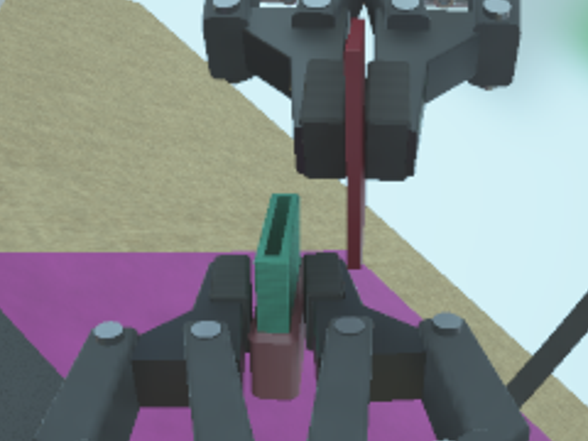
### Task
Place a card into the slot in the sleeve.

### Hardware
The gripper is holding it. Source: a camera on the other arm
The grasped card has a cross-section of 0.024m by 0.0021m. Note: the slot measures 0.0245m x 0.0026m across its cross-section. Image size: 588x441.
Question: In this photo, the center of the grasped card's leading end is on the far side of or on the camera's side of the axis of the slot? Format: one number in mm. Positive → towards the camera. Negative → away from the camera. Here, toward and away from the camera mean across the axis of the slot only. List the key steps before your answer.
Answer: Leading end at (357, 233), slot at (278, 223)
Gap along the axis ≈ 4.4 mm
Pushed straight in, it lands at (356, 257)
Its miss has a component of 34.3 px towards the camera
Scale that way ≈ 2.67 px/mm
Offset = 34.3 / 2.67 = 12.8 mm
Answer: +12.8

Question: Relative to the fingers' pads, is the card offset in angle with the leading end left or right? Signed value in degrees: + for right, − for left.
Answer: +1

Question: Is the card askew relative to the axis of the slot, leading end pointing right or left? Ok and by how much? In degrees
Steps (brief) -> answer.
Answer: Leading end at (357, 233)
30 mm back along its center line: (355, 45)
If it were straight, that would be at (361, 45)
The difference has a component of 5.0 px left
At about 6.92 px/mm, that's 5.0 / 6.92 = 0.7 mm
Its back end leans asin(0.7 / 30) = 1° that way, so its leading end points right
Answer: right, 1°

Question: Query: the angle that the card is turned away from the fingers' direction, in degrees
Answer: 65°

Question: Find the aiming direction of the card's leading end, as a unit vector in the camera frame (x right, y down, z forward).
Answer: [0.03, 0.92, 0.39]

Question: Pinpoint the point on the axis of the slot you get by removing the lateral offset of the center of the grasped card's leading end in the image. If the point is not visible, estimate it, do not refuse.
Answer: (278, 201)

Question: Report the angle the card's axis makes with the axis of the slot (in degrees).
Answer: 1°
